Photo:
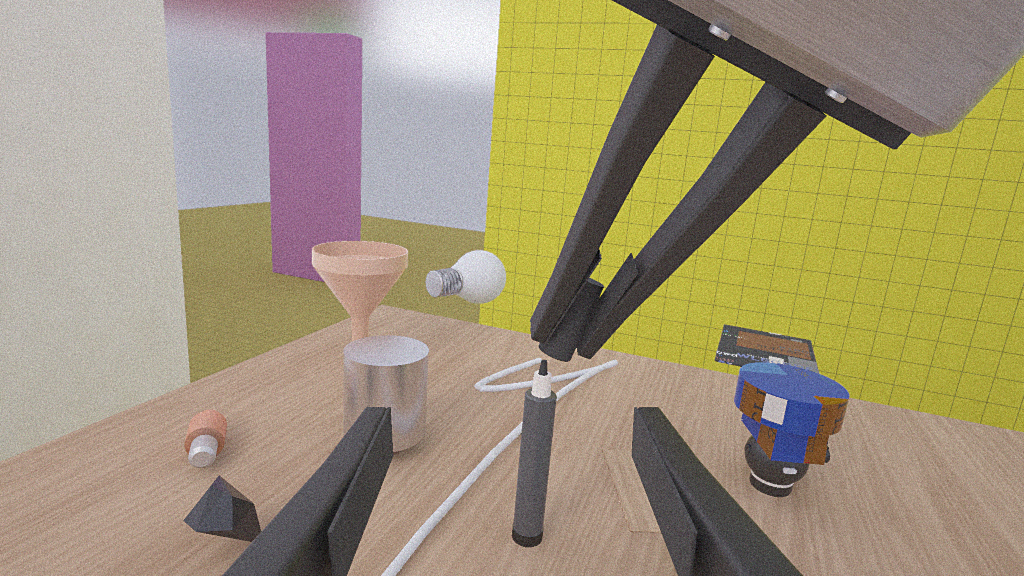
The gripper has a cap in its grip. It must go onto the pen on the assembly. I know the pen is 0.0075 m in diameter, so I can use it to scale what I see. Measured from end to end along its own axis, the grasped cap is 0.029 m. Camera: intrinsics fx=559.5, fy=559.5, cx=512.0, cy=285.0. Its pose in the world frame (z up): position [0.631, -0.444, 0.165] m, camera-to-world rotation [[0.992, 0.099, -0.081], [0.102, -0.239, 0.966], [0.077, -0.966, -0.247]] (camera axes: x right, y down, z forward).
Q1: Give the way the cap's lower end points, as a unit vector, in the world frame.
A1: [-0.30, -0.07, -0.95]

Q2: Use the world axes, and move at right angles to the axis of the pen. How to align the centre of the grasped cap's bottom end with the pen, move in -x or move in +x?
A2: -x
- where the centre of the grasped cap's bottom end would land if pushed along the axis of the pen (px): (552, 374)

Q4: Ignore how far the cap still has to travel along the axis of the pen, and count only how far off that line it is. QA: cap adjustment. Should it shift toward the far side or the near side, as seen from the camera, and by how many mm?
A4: Far side, 12.6 mm

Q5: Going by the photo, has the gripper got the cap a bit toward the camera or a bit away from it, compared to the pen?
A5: A bit toward the camera, 12.6 mm.

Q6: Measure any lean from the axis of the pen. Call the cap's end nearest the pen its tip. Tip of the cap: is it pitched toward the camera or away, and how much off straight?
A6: Toward, 4°

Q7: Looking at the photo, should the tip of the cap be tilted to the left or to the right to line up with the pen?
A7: To the right.

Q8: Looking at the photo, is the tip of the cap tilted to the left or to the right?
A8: To the left.

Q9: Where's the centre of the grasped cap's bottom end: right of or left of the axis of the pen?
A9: right

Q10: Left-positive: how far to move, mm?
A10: 3.4 mm

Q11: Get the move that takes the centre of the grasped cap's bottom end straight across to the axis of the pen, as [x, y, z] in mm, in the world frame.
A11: [-3.4, 12.6, 0.0]
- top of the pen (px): (544, 360)
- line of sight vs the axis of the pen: 68 deg
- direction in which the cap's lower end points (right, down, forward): [-0.38, 0.90, 0.20]
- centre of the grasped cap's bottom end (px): (554, 353)

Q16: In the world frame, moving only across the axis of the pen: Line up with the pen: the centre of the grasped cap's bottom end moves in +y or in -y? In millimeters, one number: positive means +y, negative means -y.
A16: +12.6
